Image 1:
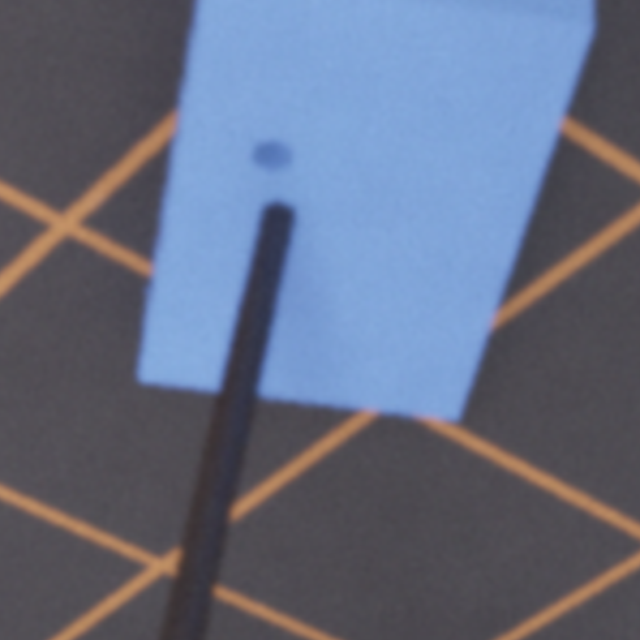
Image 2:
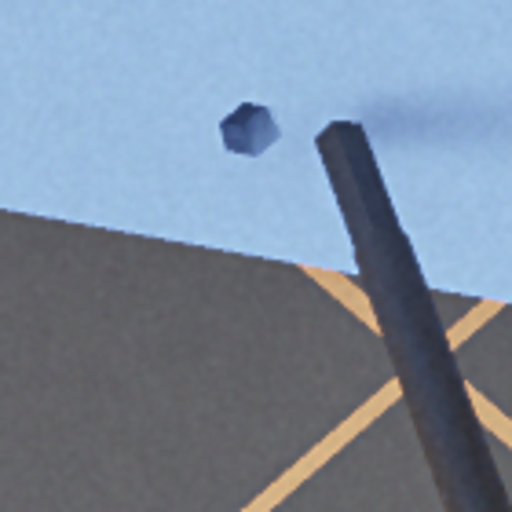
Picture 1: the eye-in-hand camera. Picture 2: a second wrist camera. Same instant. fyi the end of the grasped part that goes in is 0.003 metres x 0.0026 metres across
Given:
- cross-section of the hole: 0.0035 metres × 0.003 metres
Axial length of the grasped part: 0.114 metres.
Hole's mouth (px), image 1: (272, 156)
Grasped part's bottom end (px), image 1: (279, 211)
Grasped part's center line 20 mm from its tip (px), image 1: (234, 406)
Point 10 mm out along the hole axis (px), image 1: (267, 254)
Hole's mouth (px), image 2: (250, 129)
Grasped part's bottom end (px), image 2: (341, 139)
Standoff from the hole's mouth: 1.7 mm
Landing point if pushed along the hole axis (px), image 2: (332, 125)
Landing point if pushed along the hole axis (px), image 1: (280, 195)
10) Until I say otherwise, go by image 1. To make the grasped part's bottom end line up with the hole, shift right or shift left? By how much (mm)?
0.8 mm left
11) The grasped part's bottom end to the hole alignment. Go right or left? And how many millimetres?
0.8 mm left
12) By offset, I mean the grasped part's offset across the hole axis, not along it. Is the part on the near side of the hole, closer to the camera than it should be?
No
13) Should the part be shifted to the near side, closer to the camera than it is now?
Yes
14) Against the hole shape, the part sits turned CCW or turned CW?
CCW
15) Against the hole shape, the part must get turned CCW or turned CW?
CW
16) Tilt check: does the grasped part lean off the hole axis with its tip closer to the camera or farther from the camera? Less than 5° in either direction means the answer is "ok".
ok
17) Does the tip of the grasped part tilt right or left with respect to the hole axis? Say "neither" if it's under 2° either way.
Right
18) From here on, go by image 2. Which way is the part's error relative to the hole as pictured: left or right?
Right
